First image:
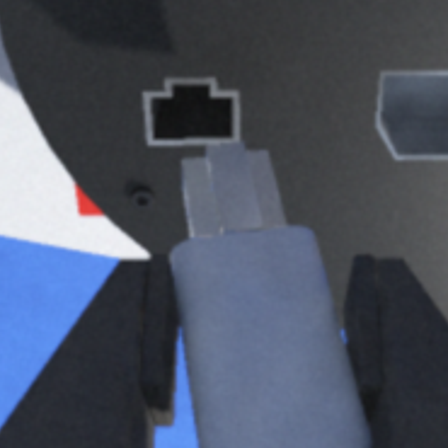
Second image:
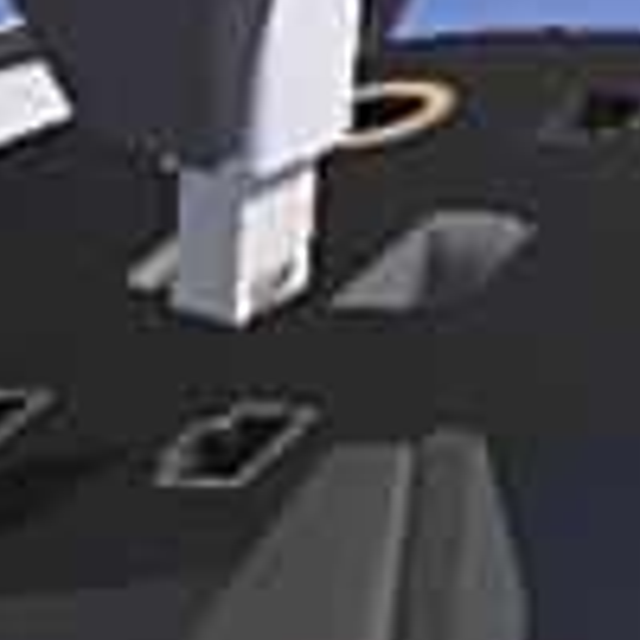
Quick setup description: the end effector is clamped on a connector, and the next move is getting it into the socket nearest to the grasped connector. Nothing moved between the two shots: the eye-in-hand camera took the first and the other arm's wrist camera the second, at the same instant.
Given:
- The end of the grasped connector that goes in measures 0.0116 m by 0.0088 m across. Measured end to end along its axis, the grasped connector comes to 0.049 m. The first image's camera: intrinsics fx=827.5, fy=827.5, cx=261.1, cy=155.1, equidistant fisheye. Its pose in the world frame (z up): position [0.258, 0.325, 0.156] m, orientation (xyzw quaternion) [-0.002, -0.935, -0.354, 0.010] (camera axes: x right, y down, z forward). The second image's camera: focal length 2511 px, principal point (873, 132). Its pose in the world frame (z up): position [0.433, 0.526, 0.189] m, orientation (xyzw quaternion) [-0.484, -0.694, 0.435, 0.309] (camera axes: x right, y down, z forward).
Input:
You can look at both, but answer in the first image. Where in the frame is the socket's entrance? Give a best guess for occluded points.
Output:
(192, 118)
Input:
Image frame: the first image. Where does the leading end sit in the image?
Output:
(224, 170)
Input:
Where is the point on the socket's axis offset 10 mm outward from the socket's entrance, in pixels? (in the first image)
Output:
(188, 154)
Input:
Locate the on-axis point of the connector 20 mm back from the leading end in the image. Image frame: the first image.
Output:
(249, 290)
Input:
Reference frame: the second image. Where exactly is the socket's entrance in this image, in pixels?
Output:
(237, 445)
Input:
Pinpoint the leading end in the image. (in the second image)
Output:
(240, 296)
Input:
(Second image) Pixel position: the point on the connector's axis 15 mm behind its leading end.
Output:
(251, 146)
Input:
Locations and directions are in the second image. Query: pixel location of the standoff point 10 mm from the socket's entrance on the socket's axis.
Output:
(211, 351)
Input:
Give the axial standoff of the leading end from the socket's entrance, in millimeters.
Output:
13.1
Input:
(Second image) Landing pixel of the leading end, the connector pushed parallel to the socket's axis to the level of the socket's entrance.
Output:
(272, 419)
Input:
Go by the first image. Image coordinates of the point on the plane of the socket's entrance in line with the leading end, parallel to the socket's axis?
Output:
(226, 121)
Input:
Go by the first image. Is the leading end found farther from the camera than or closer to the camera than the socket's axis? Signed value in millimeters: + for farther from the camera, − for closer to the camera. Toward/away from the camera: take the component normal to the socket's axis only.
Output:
0.2
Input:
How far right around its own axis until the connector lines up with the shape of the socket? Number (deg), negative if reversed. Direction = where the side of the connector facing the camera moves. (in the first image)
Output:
0
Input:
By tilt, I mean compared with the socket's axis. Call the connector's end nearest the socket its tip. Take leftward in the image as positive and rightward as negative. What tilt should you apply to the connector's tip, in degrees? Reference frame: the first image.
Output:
-10°
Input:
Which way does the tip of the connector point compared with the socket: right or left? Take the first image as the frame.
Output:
Left
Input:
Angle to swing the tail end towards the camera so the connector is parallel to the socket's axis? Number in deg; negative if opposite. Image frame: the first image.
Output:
14
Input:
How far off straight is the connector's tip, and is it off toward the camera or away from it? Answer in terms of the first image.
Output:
14°, toward the camera
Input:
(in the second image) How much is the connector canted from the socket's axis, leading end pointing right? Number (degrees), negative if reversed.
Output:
-17
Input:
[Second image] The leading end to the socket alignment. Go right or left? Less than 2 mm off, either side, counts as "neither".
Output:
Left
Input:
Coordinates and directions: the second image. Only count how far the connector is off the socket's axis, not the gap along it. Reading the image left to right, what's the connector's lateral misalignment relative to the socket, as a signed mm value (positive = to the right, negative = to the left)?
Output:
+3.7 mm
